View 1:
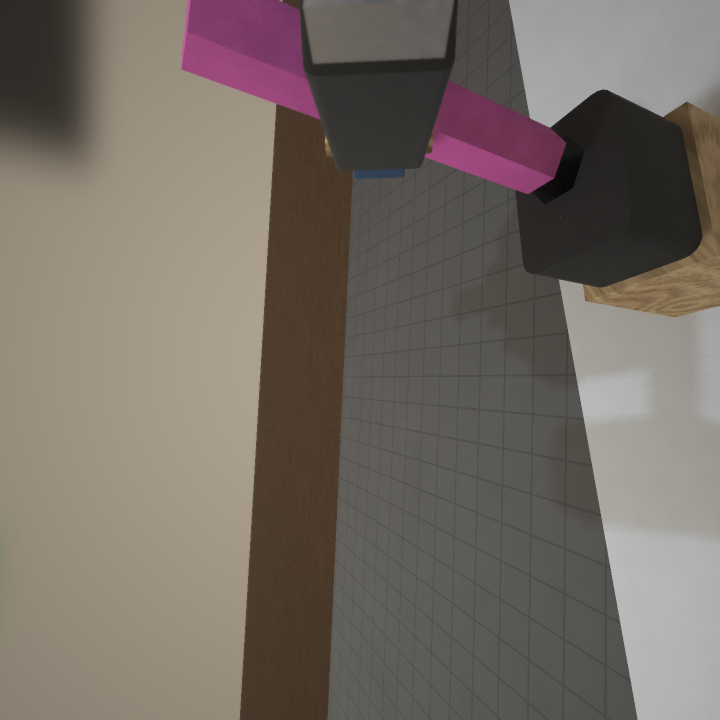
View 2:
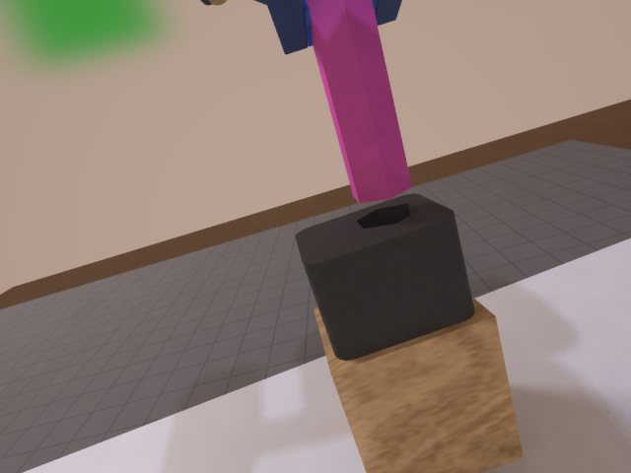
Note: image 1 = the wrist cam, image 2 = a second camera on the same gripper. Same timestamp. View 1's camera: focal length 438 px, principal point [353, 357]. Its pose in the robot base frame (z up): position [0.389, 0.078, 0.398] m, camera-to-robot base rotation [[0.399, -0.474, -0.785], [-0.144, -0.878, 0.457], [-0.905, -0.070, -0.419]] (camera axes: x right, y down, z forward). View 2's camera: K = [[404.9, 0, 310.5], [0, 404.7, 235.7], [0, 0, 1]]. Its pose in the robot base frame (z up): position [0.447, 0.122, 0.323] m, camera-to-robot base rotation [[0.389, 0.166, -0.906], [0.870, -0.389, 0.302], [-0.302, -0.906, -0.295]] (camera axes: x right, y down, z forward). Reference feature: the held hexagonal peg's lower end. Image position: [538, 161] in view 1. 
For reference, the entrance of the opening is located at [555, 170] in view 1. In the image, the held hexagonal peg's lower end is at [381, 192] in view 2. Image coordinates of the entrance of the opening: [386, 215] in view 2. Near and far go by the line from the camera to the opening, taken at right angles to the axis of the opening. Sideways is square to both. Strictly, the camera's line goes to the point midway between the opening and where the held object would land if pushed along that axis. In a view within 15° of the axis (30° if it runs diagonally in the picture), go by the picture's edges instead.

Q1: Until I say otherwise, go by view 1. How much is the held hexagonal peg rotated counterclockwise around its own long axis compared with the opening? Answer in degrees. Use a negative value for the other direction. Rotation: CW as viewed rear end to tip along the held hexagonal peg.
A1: -1.5
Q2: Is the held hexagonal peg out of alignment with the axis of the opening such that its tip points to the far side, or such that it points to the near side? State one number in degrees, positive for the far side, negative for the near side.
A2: +0.9
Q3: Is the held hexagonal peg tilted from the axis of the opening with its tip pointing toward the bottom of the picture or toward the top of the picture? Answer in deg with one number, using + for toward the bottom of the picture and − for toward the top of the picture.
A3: +2.0
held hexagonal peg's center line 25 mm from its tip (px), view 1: [479, 137]
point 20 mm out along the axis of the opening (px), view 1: [509, 155]
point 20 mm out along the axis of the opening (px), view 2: [371, 158]
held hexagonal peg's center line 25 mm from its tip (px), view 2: [363, 116]
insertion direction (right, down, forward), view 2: [0.30, 0.91, 0.30]
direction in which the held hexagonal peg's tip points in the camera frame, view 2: [0.28, 0.90, 0.33]
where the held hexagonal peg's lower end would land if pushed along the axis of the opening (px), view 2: [388, 215]
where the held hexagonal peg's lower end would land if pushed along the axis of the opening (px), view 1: [557, 168]
